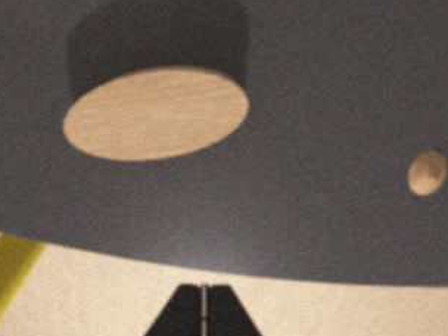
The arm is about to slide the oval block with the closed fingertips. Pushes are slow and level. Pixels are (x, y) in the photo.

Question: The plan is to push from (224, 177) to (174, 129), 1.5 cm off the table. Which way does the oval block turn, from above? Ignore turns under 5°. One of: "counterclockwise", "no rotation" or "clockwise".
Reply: no rotation
